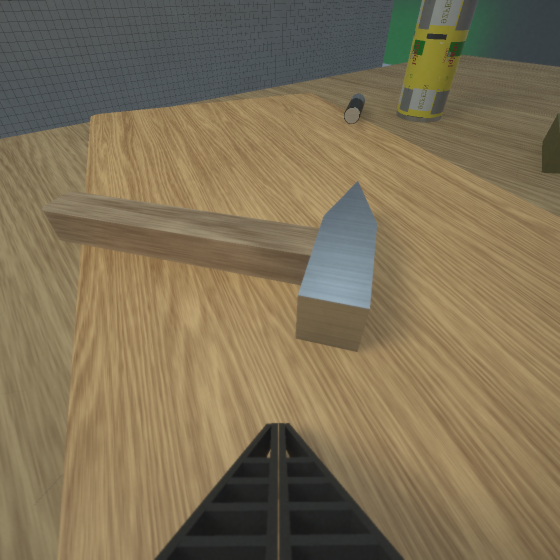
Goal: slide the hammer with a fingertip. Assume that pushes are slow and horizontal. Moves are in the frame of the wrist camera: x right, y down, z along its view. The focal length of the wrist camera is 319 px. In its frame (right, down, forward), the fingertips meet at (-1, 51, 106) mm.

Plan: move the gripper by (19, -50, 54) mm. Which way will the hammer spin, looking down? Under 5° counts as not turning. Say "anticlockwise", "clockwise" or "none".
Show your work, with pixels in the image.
The push goes from (278, 433) to (316, 282).
In the image, it goes mostly up.
The center of mass is at (325, 258). Projected to the push's height, it's at (324, 267).
The push's line passes through the center of mass.
Pushing up, through the center of mass, slides it with almost no turn.
Answer: none

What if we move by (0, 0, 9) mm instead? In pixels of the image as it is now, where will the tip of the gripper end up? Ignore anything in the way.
(278, 421)
